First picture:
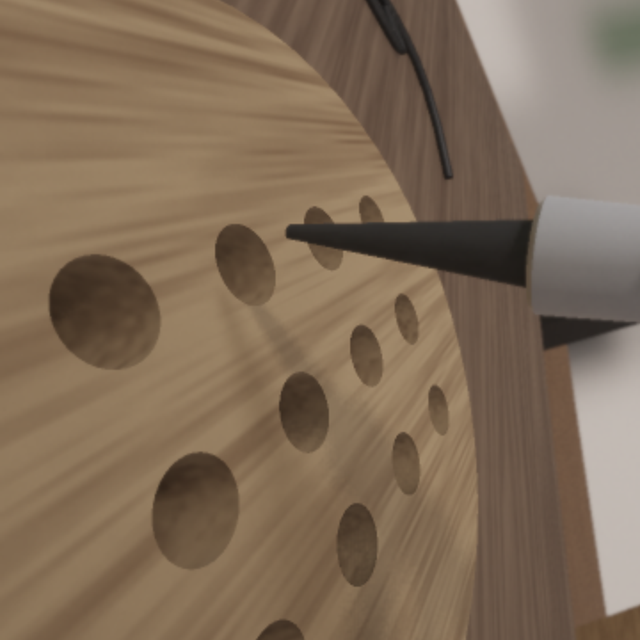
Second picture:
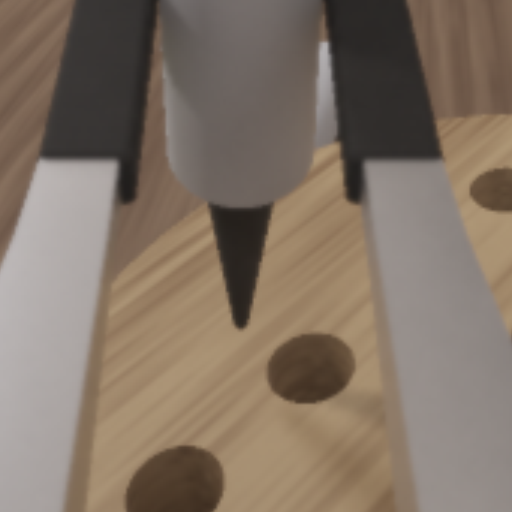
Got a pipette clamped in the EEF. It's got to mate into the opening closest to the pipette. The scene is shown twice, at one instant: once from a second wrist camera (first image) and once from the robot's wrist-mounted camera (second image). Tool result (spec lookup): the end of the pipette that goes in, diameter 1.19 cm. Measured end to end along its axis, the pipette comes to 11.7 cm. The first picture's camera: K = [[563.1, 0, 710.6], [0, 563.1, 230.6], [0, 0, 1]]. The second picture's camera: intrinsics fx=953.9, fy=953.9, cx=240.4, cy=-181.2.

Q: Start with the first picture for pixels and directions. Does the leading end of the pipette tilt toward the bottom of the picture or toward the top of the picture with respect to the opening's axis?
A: Up
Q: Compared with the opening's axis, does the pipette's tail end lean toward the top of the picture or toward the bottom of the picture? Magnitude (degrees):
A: 20 deg down
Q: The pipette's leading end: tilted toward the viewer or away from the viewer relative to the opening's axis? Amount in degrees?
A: 3 deg away
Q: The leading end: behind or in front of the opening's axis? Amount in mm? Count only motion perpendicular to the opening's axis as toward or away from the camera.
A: 8.8 mm in front
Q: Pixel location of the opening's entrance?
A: (247, 264)
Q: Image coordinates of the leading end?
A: (289, 231)
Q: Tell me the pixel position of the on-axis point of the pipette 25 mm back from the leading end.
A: (455, 246)
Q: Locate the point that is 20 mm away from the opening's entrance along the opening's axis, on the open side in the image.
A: (370, 235)
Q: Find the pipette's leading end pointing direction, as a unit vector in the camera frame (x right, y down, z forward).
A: [-0.98, -0.10, -0.14]
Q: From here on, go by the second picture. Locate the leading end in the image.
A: (240, 322)
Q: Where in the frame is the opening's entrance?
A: (310, 366)
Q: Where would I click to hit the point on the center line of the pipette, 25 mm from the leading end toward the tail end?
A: (240, 214)
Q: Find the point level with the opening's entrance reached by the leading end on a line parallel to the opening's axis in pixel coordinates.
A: (255, 388)
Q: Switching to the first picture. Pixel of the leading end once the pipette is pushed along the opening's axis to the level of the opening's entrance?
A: (204, 251)
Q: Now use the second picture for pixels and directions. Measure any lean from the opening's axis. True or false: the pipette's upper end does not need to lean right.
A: true
